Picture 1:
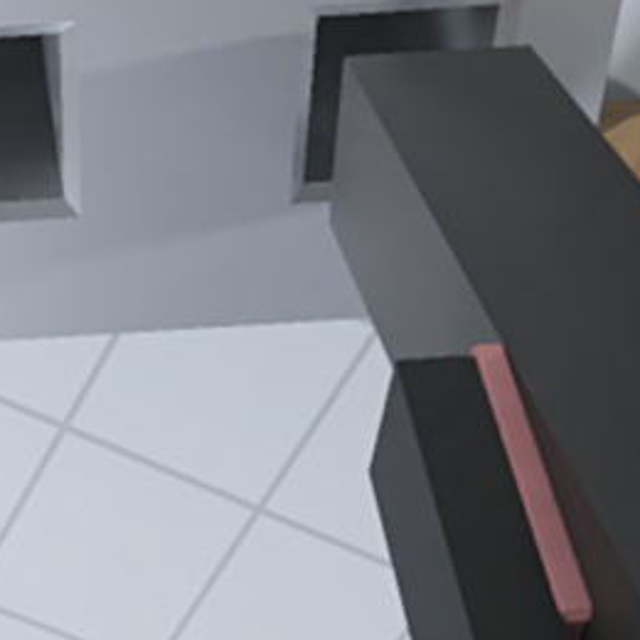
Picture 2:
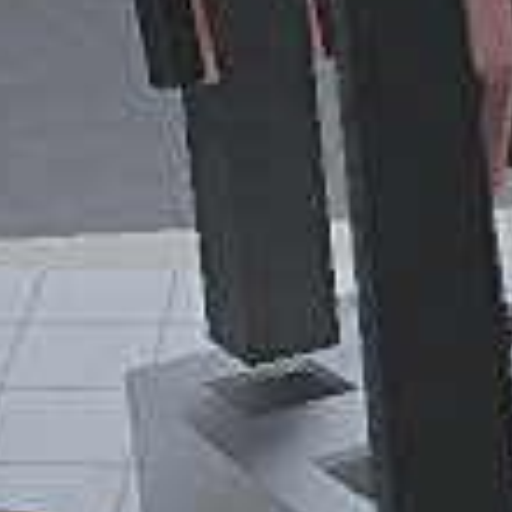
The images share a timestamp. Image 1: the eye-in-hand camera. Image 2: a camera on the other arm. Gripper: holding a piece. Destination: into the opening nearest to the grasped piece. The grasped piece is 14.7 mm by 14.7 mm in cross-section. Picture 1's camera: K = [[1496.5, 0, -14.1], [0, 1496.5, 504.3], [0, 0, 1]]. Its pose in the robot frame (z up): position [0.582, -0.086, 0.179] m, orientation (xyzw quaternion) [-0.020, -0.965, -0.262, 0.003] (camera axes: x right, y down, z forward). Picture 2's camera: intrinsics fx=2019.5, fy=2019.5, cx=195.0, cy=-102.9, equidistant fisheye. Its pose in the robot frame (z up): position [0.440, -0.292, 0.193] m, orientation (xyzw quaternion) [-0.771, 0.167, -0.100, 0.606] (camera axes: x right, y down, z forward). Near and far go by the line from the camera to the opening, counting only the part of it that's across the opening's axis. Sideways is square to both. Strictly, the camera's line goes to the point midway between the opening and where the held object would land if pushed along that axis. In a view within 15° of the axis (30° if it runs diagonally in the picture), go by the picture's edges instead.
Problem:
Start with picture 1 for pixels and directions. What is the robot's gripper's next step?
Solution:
It's lined up and straight, so slide it straight in.
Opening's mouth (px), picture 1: (401, 103)
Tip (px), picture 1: (424, 135)
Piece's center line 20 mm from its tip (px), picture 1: (495, 254)
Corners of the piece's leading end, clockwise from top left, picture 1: (343, 55), (528, 43), (499, 210), (327, 220)
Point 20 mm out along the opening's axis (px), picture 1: (465, 211)
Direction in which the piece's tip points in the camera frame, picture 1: [-0.03, -0.62, 0.78]
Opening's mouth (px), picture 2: (279, 386)
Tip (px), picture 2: (274, 343)
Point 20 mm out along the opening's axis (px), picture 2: (266, 258)
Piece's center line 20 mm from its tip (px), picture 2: (260, 214)
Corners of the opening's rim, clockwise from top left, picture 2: (211, 383), (303, 360), (349, 388), (253, 413)
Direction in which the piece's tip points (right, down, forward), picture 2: [0.10, 0.99, 0.12]
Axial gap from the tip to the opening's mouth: 6.9 mm
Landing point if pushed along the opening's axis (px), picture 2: (278, 387)
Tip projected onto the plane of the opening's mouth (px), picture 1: (404, 101)
